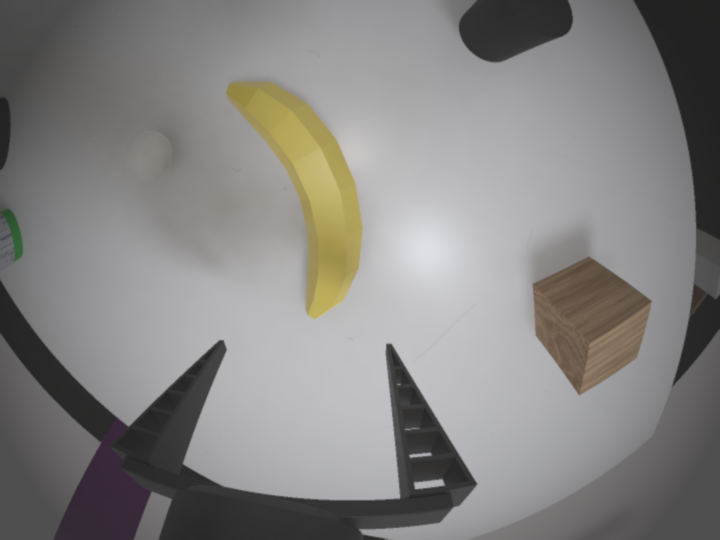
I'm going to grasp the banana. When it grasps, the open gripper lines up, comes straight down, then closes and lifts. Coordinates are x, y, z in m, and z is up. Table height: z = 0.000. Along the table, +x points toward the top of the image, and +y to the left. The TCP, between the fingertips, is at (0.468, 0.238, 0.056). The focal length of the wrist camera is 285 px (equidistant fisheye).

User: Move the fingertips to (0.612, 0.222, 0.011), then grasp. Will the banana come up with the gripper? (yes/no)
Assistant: no

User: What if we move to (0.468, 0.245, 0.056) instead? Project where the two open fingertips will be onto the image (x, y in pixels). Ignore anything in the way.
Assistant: (213, 344) and (370, 349)

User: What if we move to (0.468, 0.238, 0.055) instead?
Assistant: (225, 344) and (385, 348)

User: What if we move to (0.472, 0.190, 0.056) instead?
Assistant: (310, 343) and (475, 338)

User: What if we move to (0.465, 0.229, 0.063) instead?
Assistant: (236, 360) and (404, 363)

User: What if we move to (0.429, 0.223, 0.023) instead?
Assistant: (275, 359) and (400, 359)

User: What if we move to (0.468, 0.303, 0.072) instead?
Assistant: (125, 351) and (250, 368)

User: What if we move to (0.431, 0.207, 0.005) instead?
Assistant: (301, 341) and (418, 340)

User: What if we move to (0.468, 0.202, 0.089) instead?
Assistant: (273, 398) and (472, 393)
